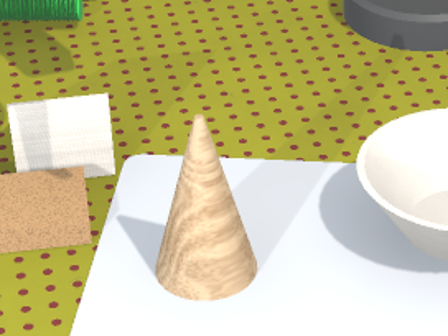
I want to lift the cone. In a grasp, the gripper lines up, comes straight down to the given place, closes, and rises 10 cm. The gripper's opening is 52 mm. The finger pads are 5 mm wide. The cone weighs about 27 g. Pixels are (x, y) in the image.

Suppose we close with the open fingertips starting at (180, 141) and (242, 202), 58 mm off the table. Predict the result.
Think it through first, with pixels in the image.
Way in: clear.
The fingers overlap it by 21 mm from their tips.
Width at the pads: 14 mm
Once gripped, the pads press on it about 15° from head-on.
Weight: about 27 g
Center of mass: (204, 229), 1 mm horizontally from the middle of where it's gripped
The pads can hold that.
Answer: It's held firmly, and lifts cleanly.
